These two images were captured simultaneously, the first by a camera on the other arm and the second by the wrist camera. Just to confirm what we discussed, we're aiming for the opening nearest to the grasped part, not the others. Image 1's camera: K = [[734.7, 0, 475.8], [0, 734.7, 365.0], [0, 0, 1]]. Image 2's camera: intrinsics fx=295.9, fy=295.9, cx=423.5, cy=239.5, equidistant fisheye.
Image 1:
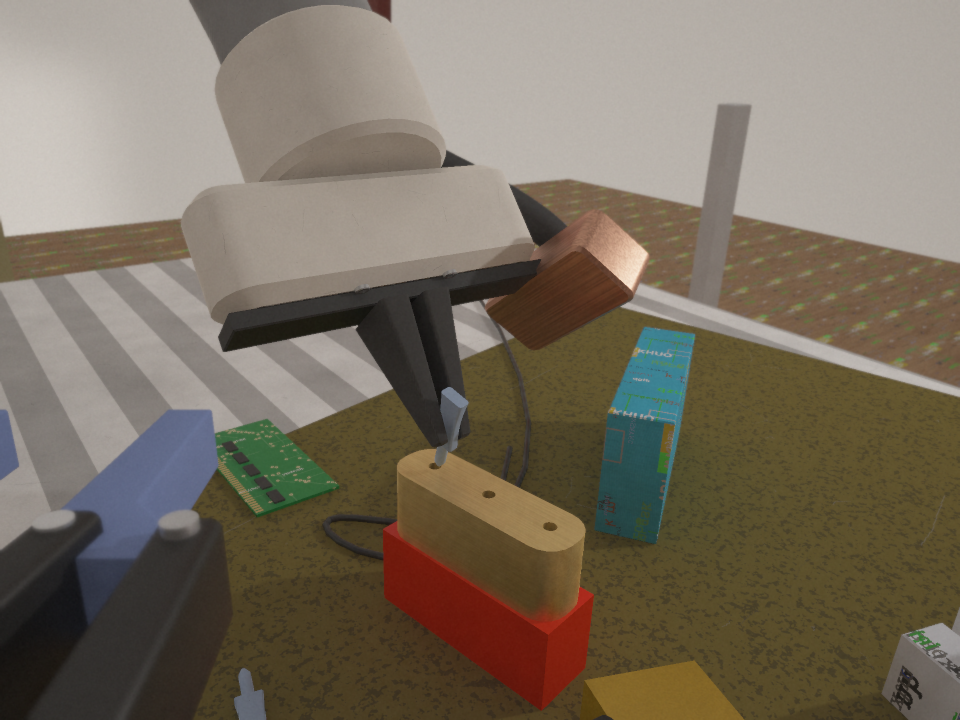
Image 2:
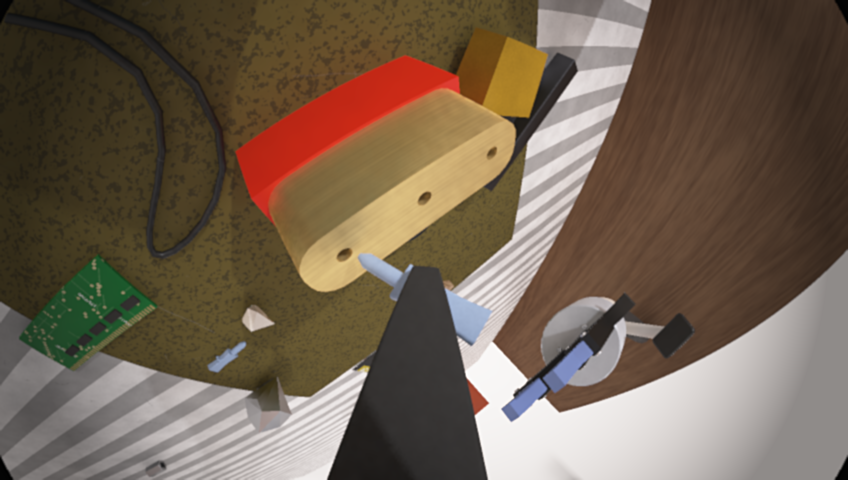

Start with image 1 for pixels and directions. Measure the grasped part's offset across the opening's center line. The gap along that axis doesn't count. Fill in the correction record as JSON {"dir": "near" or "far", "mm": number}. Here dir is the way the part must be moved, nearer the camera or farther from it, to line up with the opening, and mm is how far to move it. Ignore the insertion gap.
{"dir": "far", "mm": 2.7}
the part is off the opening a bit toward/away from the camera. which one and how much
toward, 2.7 mm
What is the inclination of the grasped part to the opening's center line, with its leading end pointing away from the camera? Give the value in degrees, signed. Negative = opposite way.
20
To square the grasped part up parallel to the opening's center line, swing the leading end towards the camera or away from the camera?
Towards
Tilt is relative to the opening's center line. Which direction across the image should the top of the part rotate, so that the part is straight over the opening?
Left
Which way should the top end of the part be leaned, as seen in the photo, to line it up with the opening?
Left
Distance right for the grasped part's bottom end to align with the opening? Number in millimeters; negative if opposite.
-1.5
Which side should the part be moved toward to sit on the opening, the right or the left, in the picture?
left
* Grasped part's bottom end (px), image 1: (439, 464)
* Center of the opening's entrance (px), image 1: (434, 466)
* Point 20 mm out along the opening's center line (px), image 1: (435, 416)
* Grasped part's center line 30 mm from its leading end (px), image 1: (452, 406)
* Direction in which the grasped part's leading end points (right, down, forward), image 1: [-0.18, 0.72, 0.67]
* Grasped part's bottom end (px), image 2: (359, 256)
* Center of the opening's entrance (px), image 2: (344, 255)
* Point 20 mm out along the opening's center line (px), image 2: (388, 315)
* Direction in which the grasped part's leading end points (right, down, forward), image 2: [-0.85, -0.47, 0.25]
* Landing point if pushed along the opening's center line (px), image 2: (355, 250)
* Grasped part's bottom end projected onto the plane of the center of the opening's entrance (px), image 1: (438, 470)
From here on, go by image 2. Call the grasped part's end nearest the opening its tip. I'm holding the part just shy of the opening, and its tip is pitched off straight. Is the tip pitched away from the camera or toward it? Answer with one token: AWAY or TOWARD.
TOWARD
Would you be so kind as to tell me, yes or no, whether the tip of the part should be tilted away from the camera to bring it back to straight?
Yes
